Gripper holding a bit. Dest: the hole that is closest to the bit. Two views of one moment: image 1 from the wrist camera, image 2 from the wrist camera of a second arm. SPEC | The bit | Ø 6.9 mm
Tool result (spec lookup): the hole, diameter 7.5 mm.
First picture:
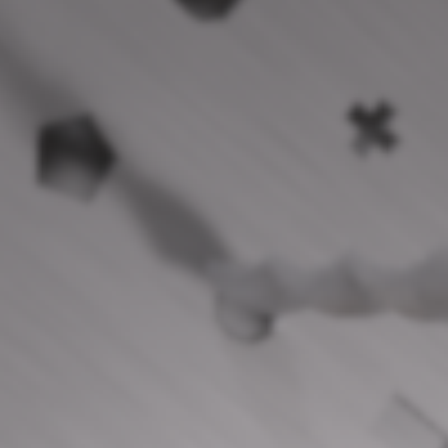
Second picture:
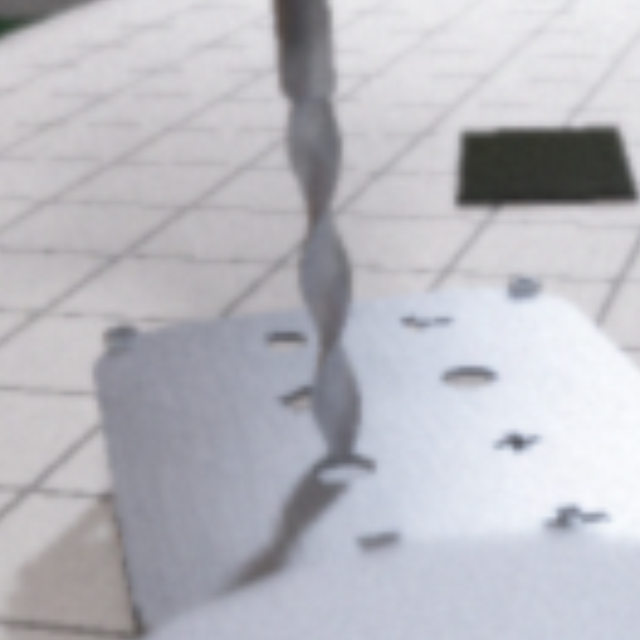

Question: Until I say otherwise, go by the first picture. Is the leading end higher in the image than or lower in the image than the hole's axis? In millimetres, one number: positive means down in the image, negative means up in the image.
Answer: -2.4

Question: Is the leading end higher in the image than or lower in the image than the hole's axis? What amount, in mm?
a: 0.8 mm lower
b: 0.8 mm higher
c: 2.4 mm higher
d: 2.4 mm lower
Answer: c
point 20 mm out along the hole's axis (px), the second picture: (332, 326)

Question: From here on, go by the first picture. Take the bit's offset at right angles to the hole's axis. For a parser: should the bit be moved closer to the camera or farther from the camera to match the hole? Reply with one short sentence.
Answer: It should be moved farther from the camera.
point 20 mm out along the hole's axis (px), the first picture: (332, 304)
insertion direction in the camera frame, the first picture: [-0.49, 0.00, 0.87]
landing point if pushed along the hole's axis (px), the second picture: (340, 456)
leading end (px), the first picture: (230, 280)
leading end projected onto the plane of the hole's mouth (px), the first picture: (226, 280)
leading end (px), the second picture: (339, 448)
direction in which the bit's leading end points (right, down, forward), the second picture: [0.03, 0.89, 0.46]
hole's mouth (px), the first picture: (251, 302)
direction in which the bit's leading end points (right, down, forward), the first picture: [-0.49, -0.01, 0.87]
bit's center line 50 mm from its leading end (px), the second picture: (307, 73)
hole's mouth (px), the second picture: (344, 467)
